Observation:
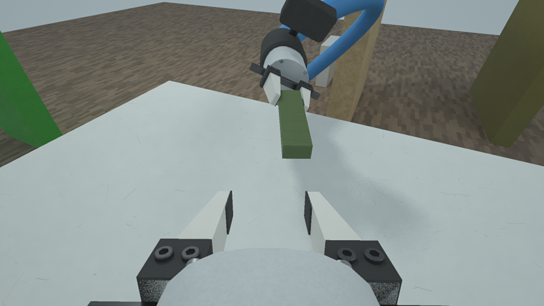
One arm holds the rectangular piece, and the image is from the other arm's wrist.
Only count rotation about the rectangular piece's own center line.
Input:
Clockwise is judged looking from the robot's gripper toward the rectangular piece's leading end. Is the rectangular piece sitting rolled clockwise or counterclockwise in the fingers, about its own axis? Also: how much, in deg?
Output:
24.4° clockwise
